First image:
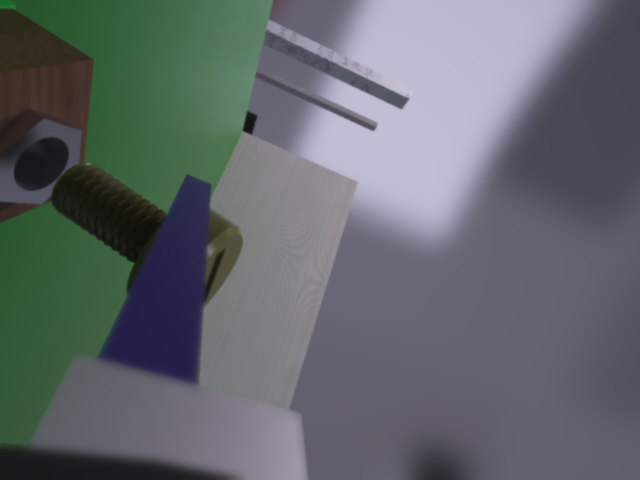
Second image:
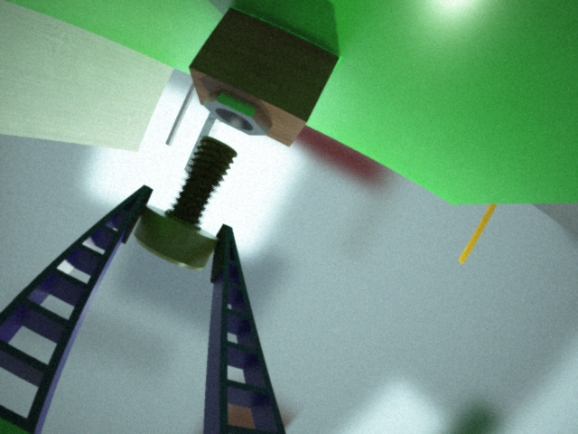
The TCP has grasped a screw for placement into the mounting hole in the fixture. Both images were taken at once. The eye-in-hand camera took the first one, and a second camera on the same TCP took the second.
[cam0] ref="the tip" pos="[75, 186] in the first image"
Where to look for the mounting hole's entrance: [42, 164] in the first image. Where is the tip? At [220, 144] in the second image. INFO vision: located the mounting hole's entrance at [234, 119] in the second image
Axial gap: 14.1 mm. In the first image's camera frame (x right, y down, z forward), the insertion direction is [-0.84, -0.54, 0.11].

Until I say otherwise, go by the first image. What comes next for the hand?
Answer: It's lined up and straight, so guide it straight in.
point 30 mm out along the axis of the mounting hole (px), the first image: [112, 211]
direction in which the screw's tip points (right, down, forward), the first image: [-0.83, -0.54, 0.12]
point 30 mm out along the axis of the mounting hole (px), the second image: [205, 174]
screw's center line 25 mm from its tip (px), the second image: [196, 192]
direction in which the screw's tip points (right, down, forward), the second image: [0.43, -0.90, 0.08]
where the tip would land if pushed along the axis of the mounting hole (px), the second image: [234, 119]
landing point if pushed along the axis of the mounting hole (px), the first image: [42, 164]
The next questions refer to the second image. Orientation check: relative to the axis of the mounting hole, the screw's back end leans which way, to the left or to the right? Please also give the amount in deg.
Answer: 0°
